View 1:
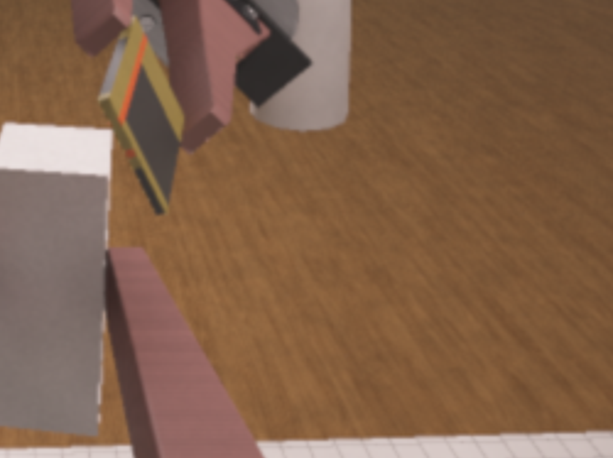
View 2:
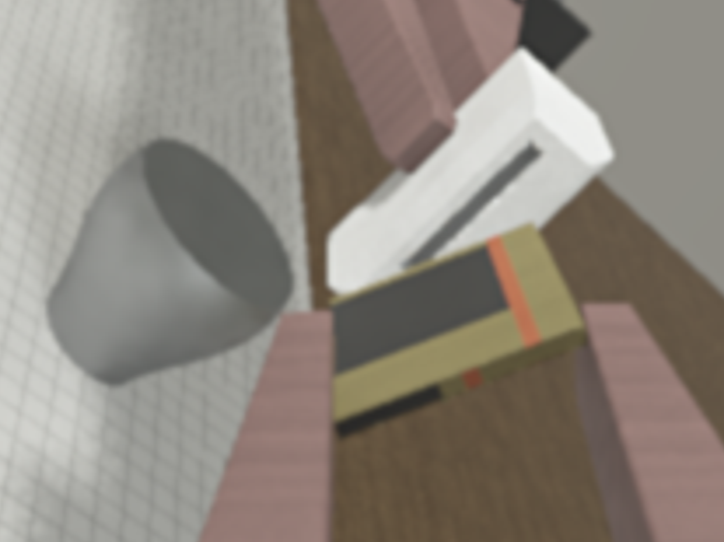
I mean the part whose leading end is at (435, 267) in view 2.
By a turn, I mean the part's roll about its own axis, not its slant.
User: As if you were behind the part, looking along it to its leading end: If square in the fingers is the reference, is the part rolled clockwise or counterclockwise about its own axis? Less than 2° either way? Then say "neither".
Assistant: counterclockwise

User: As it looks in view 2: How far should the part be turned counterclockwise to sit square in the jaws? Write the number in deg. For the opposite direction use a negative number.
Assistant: -20

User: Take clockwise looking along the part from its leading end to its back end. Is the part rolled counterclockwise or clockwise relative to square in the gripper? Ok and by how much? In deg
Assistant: clockwise, 20°

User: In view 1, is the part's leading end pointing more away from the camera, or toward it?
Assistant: toward

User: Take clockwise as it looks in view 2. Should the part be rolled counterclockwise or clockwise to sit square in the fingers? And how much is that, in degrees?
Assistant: clockwise, 20°
